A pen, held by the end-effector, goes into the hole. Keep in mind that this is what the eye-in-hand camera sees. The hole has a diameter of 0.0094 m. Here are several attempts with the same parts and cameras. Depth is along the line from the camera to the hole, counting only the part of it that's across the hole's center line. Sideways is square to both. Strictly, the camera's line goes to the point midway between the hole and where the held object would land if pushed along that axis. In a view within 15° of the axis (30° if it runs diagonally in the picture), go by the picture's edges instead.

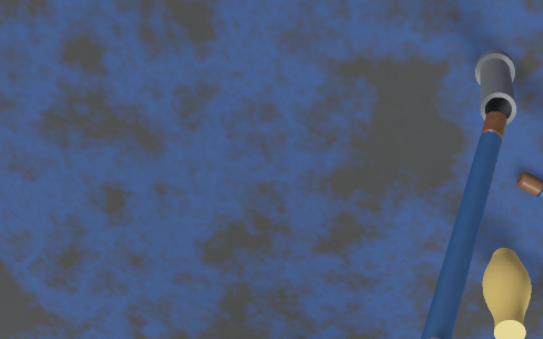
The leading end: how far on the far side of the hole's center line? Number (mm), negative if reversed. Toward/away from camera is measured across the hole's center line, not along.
1
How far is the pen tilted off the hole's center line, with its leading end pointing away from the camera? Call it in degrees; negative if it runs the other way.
-21
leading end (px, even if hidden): [496, 117]
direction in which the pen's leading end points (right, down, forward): [0.25, -0.70, 0.67]

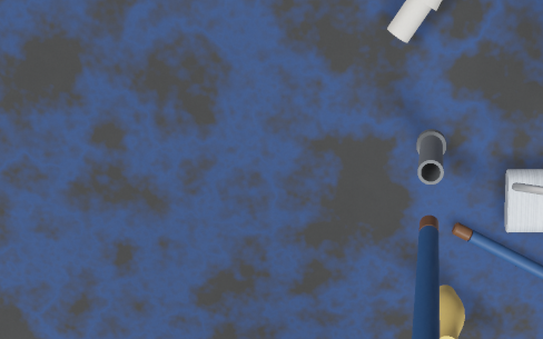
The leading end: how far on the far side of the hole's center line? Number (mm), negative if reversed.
0
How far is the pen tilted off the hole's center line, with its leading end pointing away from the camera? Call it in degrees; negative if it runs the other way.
0
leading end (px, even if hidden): [429, 222]
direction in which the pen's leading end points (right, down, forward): [0.00, -0.29, 0.96]

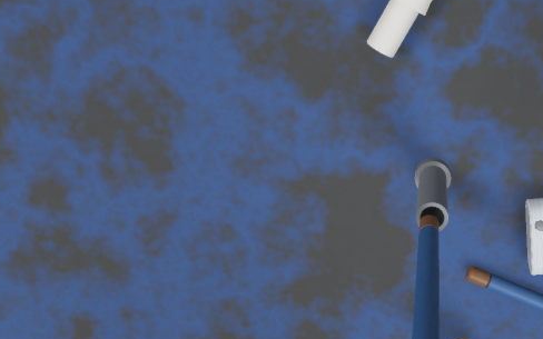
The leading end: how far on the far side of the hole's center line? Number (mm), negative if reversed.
2
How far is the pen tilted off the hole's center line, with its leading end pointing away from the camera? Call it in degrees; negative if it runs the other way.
0
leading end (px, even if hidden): [429, 222]
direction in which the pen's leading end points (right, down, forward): [0.00, -0.29, 0.96]

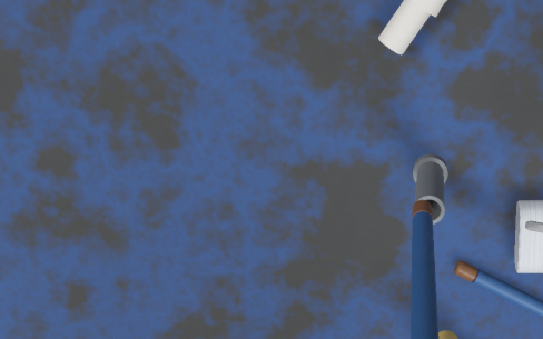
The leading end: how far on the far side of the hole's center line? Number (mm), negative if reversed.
-6
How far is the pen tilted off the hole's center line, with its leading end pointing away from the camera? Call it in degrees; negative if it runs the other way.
-4
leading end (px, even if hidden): [422, 207]
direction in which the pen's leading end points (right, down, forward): [-0.03, -0.35, 0.93]

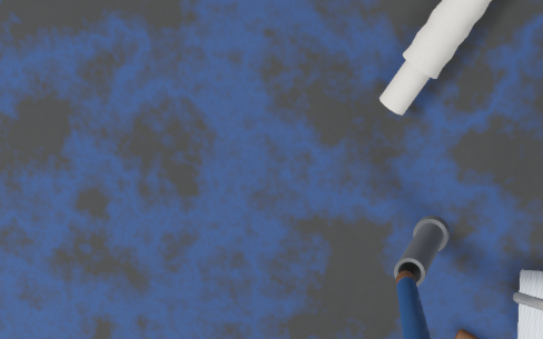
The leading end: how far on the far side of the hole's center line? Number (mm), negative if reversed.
2
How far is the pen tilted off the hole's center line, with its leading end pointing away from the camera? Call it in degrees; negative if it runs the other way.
15
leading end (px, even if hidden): [405, 279]
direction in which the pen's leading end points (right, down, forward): [-0.10, -0.04, 0.99]
